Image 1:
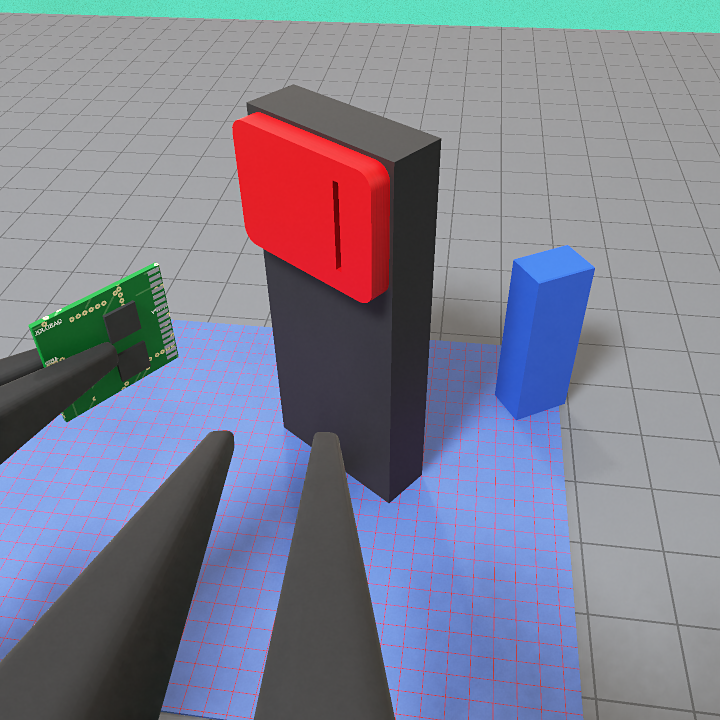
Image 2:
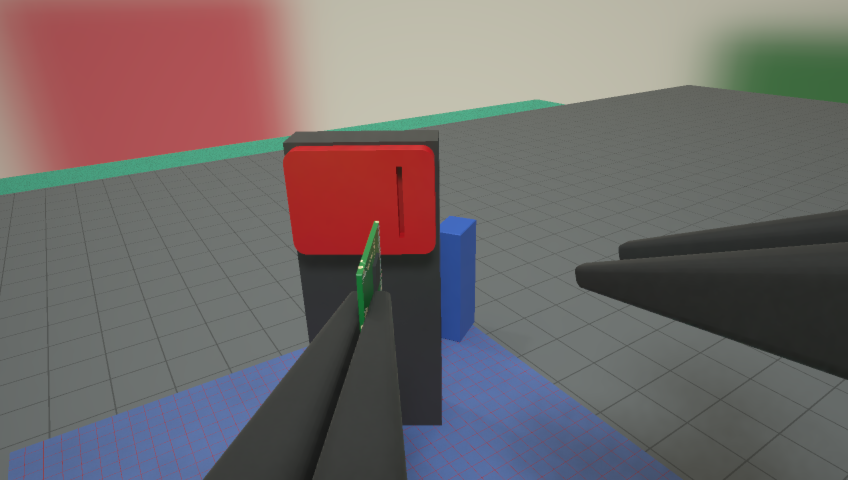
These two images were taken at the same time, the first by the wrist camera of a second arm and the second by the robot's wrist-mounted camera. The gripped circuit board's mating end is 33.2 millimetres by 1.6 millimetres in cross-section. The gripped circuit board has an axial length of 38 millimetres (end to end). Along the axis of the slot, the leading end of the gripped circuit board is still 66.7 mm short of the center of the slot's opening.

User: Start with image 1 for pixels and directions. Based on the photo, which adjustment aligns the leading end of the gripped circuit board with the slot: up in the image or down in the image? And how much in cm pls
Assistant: Down, 0.24 cm

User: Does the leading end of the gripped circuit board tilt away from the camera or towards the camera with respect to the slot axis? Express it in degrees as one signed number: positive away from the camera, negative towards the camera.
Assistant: 0

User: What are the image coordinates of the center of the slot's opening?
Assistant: (337, 228)

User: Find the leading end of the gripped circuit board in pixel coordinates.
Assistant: (168, 311)

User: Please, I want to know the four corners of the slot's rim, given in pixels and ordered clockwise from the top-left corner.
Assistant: (332, 180), (338, 182), (341, 272), (336, 269)

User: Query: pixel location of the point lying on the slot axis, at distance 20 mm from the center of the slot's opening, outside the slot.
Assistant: (293, 252)

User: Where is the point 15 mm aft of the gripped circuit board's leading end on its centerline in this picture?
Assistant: (123, 336)

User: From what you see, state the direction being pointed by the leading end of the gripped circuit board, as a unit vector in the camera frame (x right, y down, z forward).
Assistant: [0.69, -0.48, 0.54]

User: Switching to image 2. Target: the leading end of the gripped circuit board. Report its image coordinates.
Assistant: (378, 266)

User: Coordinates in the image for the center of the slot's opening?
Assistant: (400, 203)

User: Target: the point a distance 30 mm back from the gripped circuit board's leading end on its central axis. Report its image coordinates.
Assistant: (366, 314)

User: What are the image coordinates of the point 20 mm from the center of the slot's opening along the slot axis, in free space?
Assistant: (396, 219)

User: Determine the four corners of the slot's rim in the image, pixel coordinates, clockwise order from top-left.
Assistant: (395, 166), (401, 166), (404, 237), (399, 237)

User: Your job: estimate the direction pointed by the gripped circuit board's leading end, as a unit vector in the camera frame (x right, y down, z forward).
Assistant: [0.03, -0.41, 0.91]

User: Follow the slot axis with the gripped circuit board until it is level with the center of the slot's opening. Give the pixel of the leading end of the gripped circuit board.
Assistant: (396, 199)

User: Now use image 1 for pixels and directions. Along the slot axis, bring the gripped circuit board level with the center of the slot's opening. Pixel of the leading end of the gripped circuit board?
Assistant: (333, 222)

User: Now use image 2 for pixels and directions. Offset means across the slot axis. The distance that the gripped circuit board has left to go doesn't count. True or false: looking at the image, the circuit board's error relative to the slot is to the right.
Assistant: False

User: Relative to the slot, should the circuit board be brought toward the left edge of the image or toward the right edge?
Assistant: It should be brought toward the right edge.

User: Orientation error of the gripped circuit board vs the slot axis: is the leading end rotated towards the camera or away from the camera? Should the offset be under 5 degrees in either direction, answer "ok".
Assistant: ok
